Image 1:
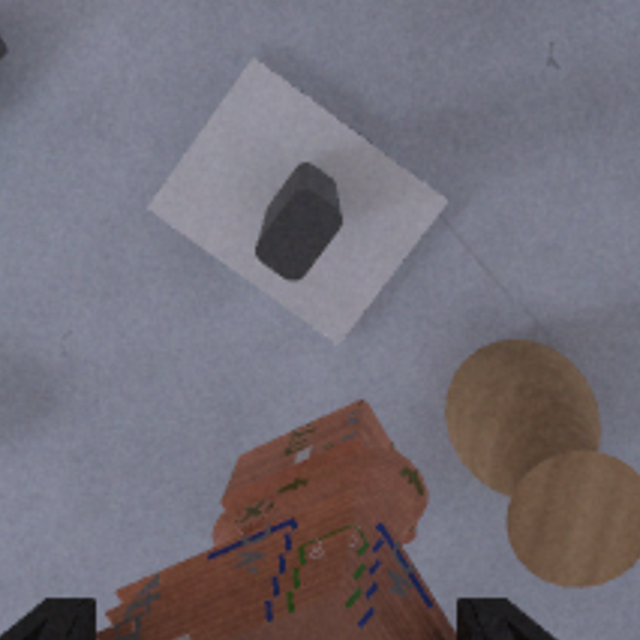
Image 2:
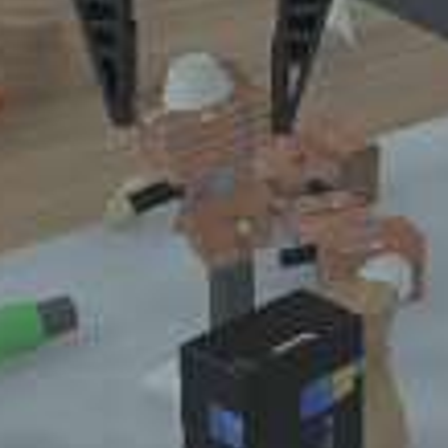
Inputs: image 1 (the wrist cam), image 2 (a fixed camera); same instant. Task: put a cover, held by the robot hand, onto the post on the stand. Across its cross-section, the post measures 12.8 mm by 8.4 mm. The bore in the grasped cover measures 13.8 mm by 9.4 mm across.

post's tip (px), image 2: [230, 260]
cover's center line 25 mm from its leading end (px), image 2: [214, 168]

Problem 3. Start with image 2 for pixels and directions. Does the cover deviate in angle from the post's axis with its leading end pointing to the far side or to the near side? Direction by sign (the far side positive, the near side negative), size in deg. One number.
+7.6

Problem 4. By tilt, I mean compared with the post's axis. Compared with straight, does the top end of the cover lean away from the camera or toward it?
toward
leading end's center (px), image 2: [230, 244]

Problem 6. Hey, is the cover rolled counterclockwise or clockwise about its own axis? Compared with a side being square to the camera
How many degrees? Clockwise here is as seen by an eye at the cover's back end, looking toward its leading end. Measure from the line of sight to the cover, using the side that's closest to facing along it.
16.8 deg counterclockwise
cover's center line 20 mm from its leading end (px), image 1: [307, 561]

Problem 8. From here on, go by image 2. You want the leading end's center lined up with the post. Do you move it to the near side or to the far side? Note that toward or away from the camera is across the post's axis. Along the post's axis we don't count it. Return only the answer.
far side

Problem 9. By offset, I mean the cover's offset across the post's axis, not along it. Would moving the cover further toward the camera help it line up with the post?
No
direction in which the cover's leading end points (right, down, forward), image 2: [0.14, 0.82, 0.56]
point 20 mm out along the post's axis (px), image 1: [297, 261]
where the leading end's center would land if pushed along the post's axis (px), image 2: [232, 309]
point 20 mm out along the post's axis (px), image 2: [228, 197]
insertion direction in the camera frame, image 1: [0.03, -0.21, 0.98]
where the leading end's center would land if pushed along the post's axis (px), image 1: [326, 425]
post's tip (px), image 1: [298, 235]

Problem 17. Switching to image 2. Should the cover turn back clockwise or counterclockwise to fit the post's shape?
counterclockwise

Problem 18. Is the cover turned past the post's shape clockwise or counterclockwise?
clockwise

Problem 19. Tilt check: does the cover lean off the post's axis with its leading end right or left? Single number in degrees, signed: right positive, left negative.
+8.8

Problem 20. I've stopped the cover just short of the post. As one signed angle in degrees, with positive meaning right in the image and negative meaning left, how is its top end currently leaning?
-8.8°
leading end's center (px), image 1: [328, 474]

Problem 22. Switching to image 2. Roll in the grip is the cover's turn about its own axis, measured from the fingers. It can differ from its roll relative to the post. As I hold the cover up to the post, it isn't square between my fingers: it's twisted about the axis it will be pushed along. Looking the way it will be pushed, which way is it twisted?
Counterclockwise

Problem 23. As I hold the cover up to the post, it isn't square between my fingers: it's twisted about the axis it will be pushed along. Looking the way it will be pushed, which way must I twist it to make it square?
Clockwise
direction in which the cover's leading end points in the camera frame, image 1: [0.16, -0.35, 0.92]

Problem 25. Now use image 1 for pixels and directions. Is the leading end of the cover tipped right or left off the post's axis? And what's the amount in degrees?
7.7 deg right

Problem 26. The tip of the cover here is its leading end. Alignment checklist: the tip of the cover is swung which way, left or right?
right
